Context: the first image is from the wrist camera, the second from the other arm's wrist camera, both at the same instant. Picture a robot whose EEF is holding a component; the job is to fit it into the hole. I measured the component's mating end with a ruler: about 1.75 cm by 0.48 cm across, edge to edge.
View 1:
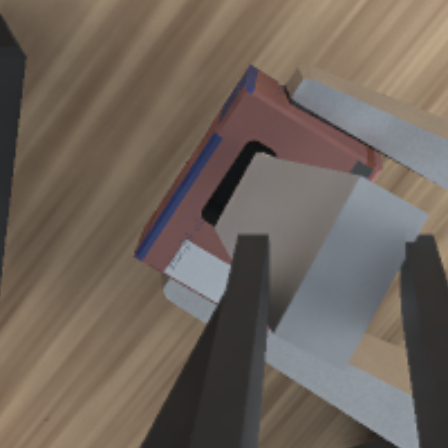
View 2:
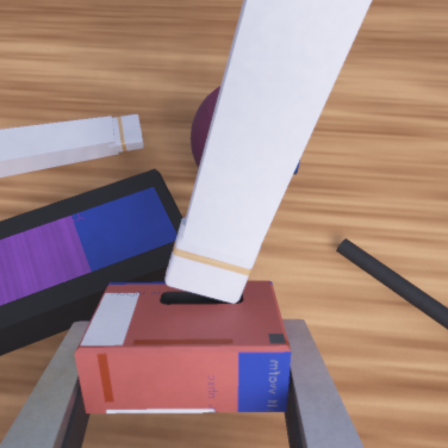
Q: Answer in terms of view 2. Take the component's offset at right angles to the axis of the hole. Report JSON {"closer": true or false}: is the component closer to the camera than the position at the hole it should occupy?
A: {"closer": true}
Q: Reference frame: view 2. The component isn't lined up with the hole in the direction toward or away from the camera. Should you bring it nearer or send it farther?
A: Farther
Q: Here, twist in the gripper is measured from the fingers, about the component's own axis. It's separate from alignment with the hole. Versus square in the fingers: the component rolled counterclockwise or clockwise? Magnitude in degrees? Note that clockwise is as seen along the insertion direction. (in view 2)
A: Clockwise, 29.7°
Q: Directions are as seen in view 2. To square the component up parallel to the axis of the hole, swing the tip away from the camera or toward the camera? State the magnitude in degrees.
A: Toward, 2.8°
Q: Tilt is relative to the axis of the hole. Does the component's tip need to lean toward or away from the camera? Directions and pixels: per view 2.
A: It needs to lean toward the camera.
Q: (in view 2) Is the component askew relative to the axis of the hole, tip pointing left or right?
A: Left
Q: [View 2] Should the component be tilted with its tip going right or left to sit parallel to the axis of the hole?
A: Right
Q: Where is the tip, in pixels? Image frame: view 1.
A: [245, 195]
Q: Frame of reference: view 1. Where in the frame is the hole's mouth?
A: [238, 186]
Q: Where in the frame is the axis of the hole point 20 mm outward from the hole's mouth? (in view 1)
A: [231, 226]
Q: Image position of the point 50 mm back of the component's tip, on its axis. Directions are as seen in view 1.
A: [294, 231]
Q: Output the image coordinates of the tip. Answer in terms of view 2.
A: [201, 289]
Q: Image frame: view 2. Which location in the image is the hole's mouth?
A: [201, 297]
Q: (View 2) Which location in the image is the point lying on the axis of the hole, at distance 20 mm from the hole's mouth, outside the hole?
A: [199, 214]
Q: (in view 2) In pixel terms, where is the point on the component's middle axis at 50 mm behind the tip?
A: [287, 48]
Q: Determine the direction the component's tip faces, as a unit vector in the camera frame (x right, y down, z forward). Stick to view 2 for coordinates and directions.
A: [-0.30, 0.82, 0.48]
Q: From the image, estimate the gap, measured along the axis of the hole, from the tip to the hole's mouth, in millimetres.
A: 3 mm
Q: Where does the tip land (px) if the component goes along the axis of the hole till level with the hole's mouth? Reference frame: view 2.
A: [201, 300]
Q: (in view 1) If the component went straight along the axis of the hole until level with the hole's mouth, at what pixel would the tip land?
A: [246, 190]
